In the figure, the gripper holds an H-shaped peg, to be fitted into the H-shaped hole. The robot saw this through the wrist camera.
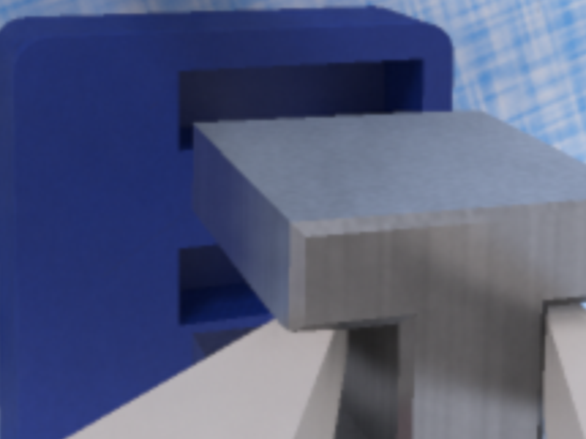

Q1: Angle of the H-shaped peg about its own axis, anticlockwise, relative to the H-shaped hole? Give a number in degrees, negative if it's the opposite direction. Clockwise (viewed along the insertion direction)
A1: 0

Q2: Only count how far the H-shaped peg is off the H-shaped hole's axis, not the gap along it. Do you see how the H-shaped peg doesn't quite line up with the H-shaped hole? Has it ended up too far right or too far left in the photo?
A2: It's ended up too far left.

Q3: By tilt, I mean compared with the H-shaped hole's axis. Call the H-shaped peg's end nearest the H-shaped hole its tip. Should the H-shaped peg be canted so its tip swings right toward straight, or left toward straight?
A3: Left

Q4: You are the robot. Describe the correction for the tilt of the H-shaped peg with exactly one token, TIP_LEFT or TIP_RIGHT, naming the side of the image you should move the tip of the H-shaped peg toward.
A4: TIP_LEFT
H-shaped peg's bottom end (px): (337, 256)
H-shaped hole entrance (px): (305, 188)
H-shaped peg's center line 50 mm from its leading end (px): (472, 390)
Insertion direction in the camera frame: [-0.48, -0.13, 0.87]
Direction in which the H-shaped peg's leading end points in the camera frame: [-0.42, -0.13, 0.90]
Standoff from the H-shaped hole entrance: 36.8 mm
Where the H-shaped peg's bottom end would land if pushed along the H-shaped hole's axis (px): (255, 192)
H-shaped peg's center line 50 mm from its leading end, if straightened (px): (503, 387)
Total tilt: 4°
